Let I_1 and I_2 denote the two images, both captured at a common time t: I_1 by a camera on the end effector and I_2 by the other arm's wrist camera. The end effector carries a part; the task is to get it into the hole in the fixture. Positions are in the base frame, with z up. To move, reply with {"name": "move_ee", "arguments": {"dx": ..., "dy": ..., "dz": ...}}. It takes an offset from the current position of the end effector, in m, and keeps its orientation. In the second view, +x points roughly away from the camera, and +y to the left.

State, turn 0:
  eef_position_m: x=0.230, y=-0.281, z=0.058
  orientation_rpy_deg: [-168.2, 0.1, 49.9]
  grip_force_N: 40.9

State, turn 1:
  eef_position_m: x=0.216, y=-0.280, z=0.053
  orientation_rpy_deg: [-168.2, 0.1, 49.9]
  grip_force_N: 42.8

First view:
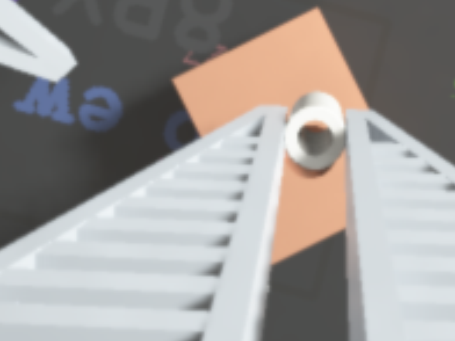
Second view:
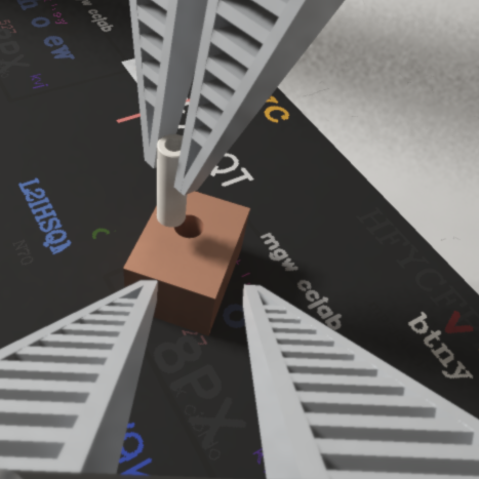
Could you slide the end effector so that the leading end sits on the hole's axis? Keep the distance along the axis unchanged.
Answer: {"name": "move_ee", "arguments": {"dx": 0.005, "dy": -0.005, "dz": 0.000}}
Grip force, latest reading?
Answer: 42.8 N
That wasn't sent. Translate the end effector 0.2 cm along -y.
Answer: {"name": "move_ee", "arguments": {"dx": 0.000, "dy": -0.002, "dz": 0.000}}
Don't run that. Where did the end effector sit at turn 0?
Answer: x=0.230, y=-0.281, z=0.058
